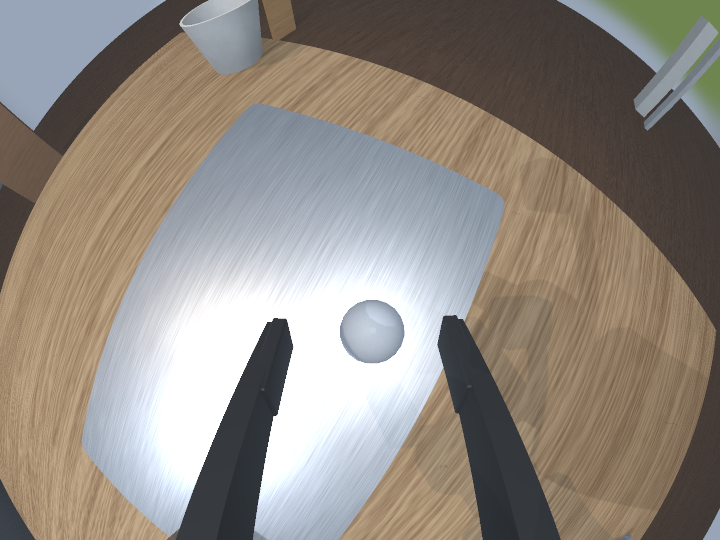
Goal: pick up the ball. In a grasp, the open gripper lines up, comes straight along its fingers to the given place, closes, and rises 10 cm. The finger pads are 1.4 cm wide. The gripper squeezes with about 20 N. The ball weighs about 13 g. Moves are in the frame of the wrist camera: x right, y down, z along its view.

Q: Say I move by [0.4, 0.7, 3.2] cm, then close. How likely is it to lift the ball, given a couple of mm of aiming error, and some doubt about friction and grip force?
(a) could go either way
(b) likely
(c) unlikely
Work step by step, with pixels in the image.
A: Open fingertips: [312, 332] and [429, 330]
Their height above the table: 2.2 cm
Way in: clear.
The fingers overlap it by 1.4 cm from their tips.
Width at the pads: 3.2 cm
Once gripped, the pads press on it about 15° from head-on.
Weight: about 13 g
Center of mass: [372, 331]
The pads can hold that.
Answer: b

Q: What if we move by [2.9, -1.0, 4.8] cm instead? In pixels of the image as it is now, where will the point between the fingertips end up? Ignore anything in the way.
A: [414, 297]

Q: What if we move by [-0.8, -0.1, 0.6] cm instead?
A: [347, 328]

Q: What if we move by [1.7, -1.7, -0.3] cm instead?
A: [407, 293]

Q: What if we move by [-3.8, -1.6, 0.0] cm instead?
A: [274, 292]
